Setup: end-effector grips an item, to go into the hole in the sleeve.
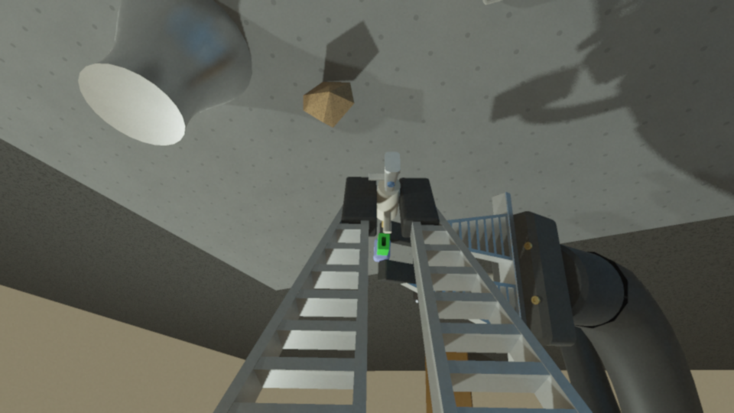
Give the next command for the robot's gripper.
Tilt the item's rear end 6 degrees down in the image, pivoting on its tip. Shift the item 1.0 mm right and 1.3 mm down in the image. Then guide it straight in.
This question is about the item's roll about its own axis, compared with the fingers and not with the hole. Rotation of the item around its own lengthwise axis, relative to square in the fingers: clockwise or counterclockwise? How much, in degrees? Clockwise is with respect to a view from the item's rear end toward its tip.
0 degrees
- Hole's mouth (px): [383, 241]
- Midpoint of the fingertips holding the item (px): [387, 185]
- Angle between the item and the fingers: 65 degrees
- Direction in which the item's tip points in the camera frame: [0.00, 0.45, 0.89]
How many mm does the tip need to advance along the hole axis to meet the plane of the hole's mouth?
Unclear when looking along the axis: about 15 to 31 mm. A look from the side would help.
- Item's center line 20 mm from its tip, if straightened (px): [387, 204]
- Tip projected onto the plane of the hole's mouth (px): [381, 238]
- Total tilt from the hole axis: 6 degrees
